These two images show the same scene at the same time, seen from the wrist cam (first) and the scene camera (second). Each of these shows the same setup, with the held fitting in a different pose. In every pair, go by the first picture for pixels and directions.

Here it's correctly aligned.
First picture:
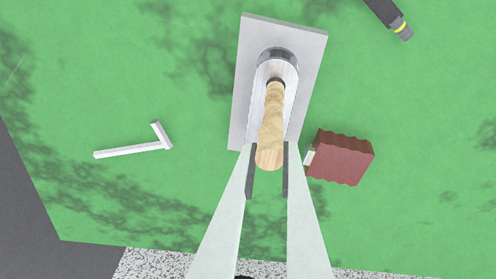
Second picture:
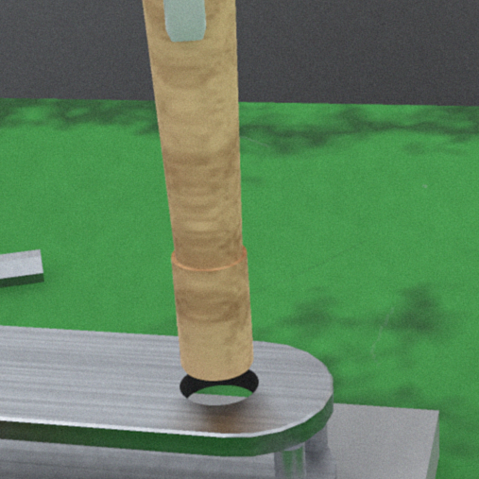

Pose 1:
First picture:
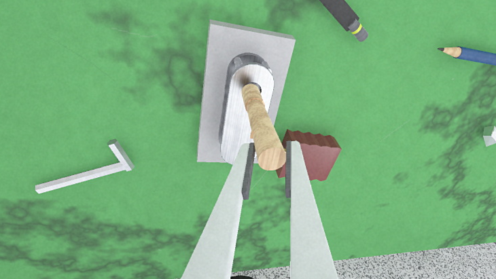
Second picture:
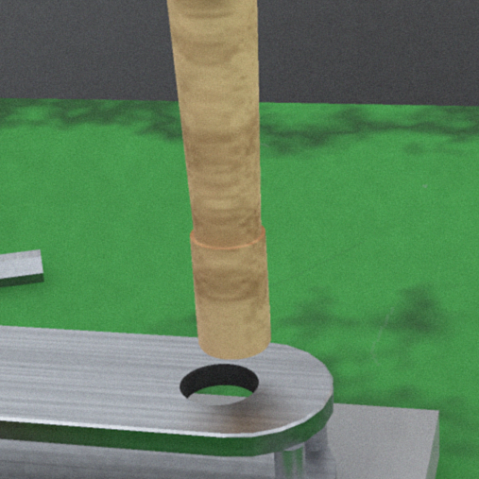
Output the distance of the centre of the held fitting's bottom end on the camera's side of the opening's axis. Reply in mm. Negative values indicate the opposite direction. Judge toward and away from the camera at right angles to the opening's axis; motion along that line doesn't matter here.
3
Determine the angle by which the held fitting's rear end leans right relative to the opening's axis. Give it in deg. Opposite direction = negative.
-0.3
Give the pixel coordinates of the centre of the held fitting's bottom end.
[250, 91]
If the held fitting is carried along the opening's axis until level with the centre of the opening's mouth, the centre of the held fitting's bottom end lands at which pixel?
[248, 87]
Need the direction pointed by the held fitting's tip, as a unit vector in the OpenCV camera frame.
[-0.27, -0.61, 0.75]

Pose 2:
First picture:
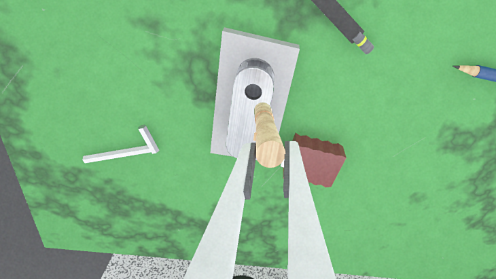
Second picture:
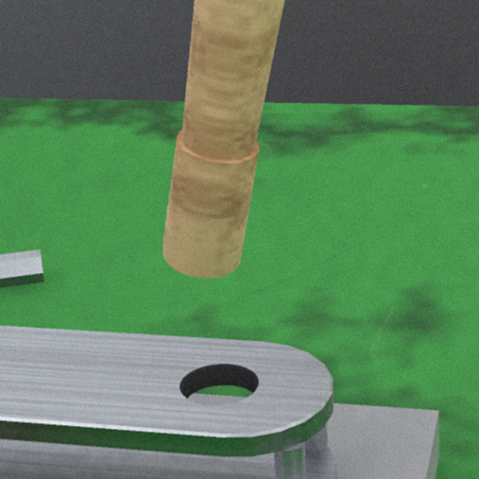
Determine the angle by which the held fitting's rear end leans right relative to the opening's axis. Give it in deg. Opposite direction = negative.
4.1
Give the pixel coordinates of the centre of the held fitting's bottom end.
[262, 110]
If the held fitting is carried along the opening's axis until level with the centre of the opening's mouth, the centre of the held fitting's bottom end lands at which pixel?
[264, 92]
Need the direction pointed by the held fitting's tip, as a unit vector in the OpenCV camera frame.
[-0.16, -0.42, 0.90]

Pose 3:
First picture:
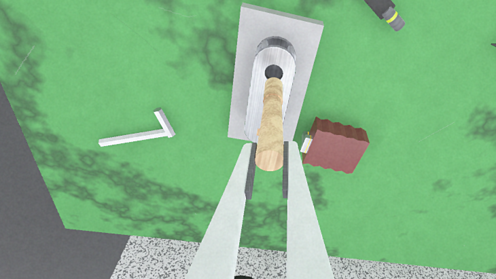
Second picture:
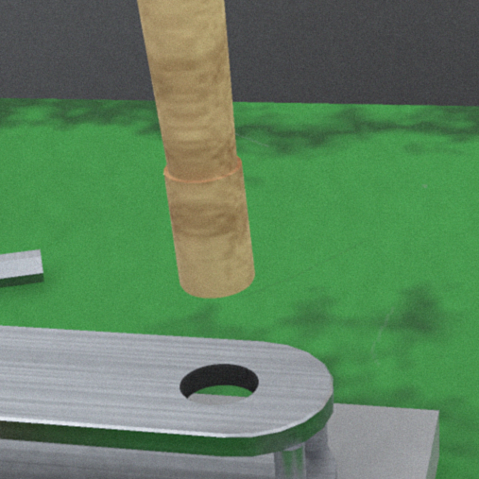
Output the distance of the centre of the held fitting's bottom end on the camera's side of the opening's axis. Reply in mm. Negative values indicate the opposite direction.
1
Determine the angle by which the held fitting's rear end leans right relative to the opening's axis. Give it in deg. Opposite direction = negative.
1.2
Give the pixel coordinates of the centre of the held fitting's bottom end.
[273, 85]
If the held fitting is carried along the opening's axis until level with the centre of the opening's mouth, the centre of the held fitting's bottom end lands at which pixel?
[275, 71]
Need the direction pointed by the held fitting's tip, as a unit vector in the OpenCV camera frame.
[-0.03, -0.68, 0.73]

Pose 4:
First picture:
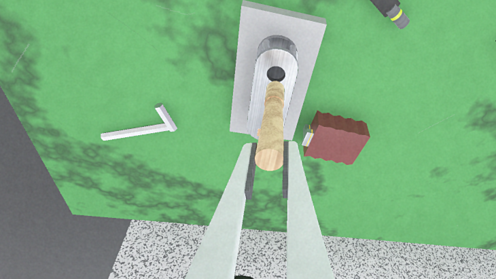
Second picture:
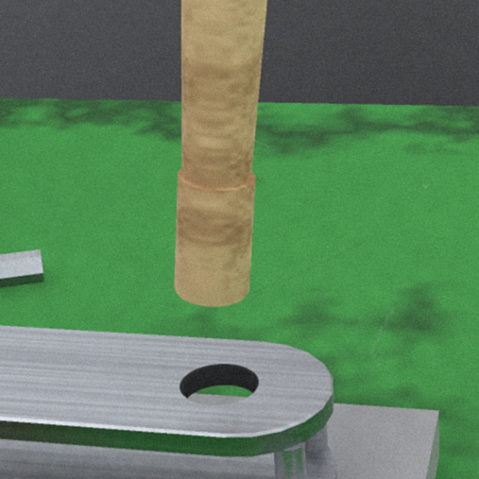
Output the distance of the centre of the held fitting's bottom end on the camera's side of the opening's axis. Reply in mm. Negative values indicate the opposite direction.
0
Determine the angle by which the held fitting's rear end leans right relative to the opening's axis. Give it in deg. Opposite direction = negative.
-1.2
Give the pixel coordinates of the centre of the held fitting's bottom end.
[275, 88]
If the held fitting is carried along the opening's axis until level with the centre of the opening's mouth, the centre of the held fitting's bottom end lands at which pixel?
[276, 74]
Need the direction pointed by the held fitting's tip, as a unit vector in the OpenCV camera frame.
[-0.01, -0.64, 0.77]

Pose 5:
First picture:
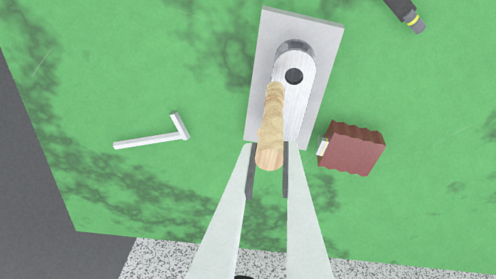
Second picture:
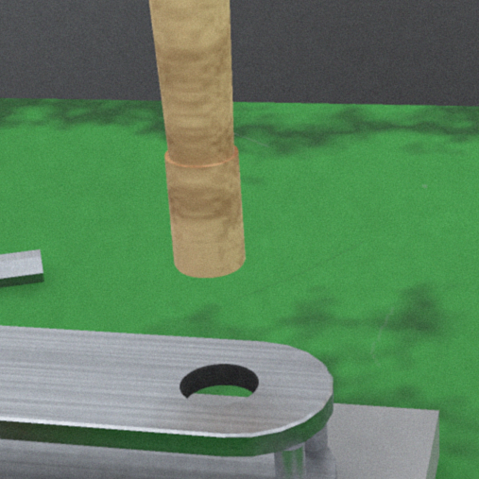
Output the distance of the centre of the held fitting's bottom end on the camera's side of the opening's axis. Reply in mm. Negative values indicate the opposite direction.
-1
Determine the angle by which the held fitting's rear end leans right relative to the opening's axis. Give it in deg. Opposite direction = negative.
0.0
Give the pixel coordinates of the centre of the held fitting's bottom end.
[275, 88]
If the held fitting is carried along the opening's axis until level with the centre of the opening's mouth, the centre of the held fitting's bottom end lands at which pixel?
[276, 77]
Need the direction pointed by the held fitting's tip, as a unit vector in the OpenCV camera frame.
[-0.01, -0.64, 0.77]
